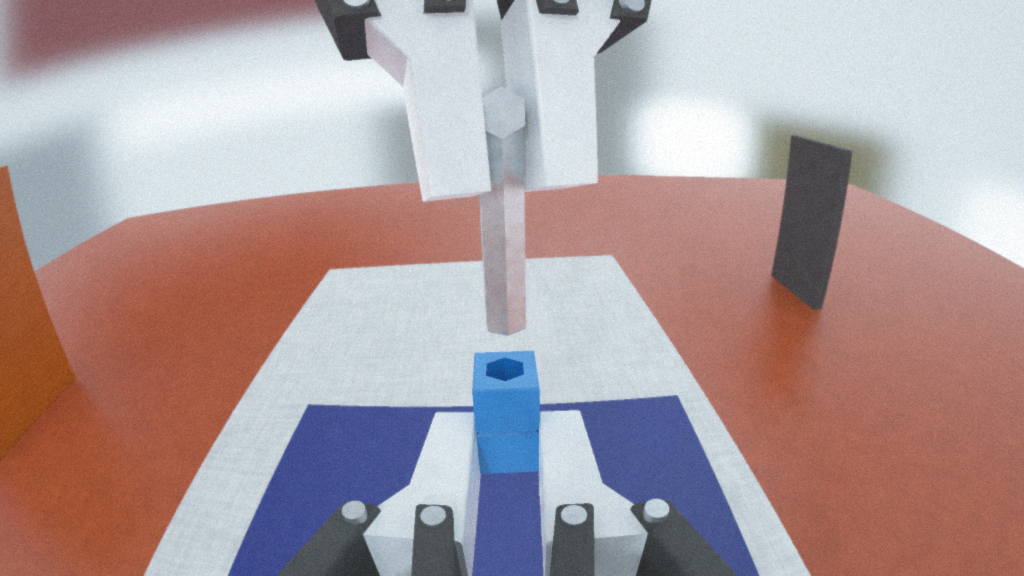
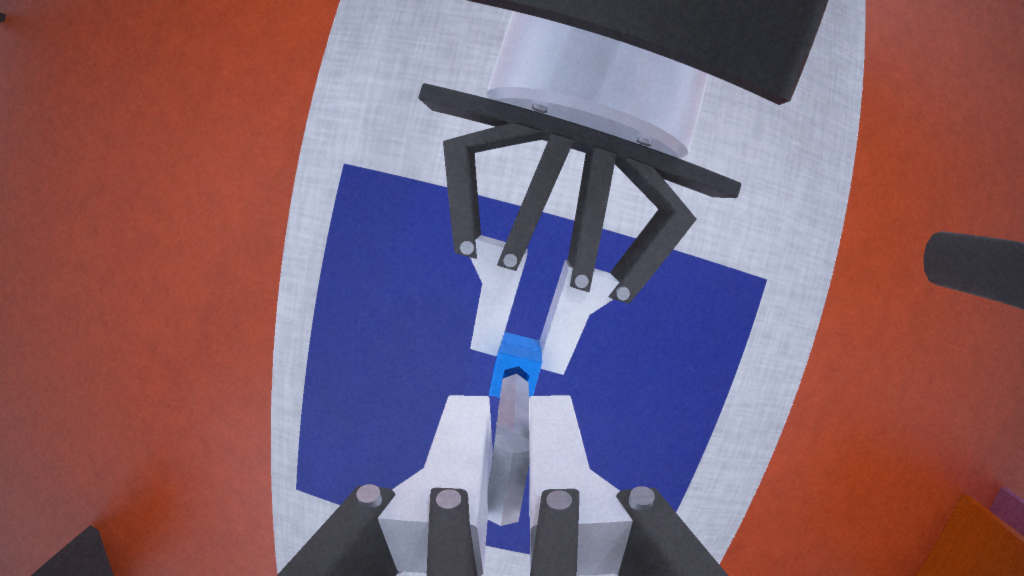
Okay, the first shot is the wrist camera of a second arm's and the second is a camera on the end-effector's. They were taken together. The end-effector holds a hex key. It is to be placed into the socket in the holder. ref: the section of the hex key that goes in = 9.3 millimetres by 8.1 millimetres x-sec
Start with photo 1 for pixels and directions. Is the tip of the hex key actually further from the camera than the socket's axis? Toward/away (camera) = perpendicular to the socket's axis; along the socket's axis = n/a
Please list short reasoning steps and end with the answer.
Photo 1: tip at (505, 326), socket at (505, 368)
Photo 2: tip at (514, 386), socket at (515, 379)
Let g be the gap along the axis, d the offset away from photo 1's camera, and s the offset to the right in photo 1
s ≈ 0.6 mm
In photo 1 it looks 9.0 mm out along the axis: 0.83 g + 0.56 d = 9.0
In photo 2 it looks 2.3 mm out along the axis: 0.36 g + 0.92 d - 0.18 s = 2.3
Solving: g = 12.3 mm, d = -2.2 mm
Answer: No
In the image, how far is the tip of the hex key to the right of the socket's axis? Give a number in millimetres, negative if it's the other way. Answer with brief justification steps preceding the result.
Tip at (505, 326), socket at (505, 368)
Gap along the axis ≈ 12.4 mm
Pushed straight in, it lands at (507, 374)
Its miss has a component of 2.5 px to the right
Scale that way ≈ 4.41 px/mm
Offset = 2.5 / 4.41 = 0.6 mm
Answer: 0.6
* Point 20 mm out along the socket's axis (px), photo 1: (501, 289)
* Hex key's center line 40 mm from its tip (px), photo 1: (499, 133)
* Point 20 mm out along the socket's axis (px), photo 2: (514, 403)
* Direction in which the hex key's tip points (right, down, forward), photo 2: [0.01, -0.18, 0.98]
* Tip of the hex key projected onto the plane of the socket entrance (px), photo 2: (515, 373)
